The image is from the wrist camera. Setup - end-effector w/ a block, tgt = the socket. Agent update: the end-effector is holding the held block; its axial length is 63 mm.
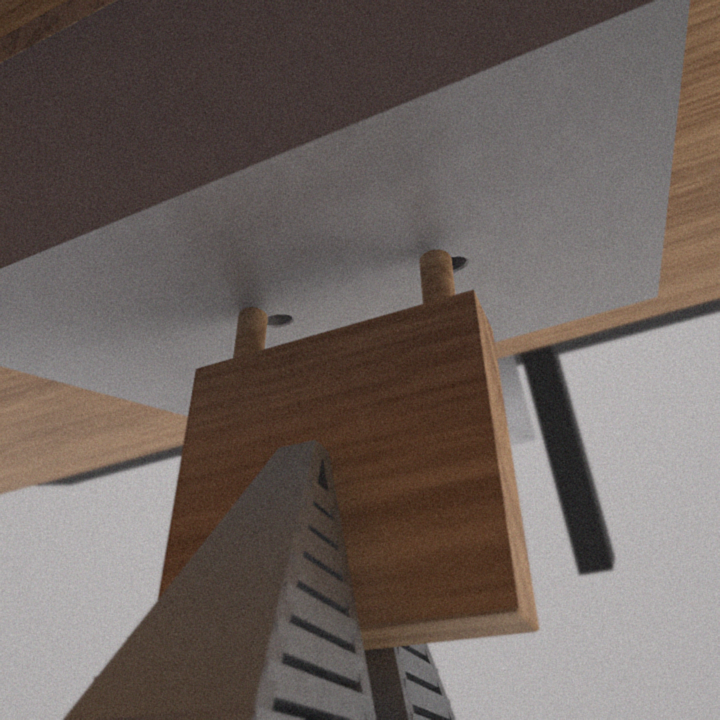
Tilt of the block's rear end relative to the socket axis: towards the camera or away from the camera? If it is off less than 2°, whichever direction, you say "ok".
Towards
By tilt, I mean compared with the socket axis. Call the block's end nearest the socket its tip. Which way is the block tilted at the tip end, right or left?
Right
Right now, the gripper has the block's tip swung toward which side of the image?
Right
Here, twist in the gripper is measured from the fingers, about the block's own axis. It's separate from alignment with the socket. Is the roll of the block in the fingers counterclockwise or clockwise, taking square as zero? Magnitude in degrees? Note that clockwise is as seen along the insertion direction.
Counterclockwise, 1°
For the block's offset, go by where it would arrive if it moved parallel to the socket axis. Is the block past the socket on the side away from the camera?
No
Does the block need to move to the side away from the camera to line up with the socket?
Yes
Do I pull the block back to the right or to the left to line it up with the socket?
right
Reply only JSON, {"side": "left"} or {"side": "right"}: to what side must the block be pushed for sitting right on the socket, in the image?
{"side": "right"}
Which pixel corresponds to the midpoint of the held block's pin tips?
(339, 287)
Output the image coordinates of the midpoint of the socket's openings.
(360, 294)
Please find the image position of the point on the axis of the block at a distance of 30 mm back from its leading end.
(337, 426)
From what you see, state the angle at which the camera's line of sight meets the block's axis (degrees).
48°
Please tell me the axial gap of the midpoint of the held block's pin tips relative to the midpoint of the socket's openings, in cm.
0.14 cm
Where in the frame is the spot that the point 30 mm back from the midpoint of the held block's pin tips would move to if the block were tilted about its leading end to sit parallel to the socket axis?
(366, 442)
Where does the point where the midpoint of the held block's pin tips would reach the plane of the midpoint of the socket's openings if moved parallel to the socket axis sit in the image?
(338, 281)
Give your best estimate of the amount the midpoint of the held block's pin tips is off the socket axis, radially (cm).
0.87 cm
